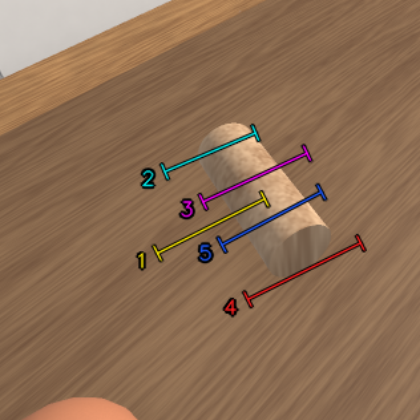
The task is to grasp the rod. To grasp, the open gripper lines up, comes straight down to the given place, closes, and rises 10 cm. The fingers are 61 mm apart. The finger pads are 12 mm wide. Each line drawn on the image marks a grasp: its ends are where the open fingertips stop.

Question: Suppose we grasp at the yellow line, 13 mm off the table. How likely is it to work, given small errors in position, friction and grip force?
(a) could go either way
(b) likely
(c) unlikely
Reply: c
